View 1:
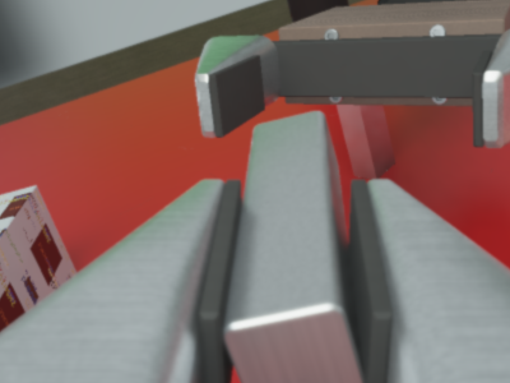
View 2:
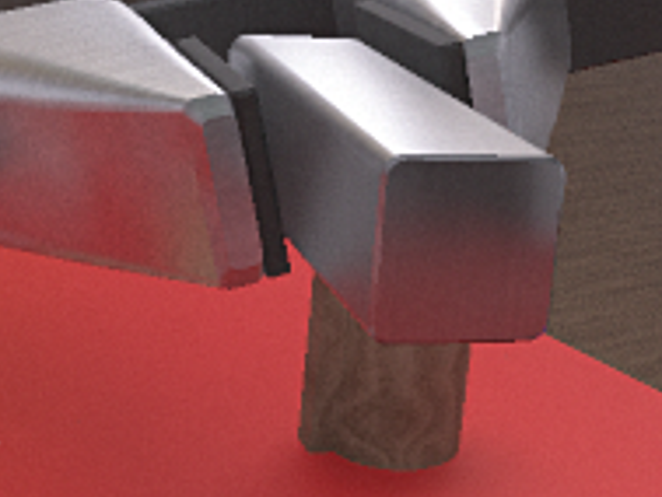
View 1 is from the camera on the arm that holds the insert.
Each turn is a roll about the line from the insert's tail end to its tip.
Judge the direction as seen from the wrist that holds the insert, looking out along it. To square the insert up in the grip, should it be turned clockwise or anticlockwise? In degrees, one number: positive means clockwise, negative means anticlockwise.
15

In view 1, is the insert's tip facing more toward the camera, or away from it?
away
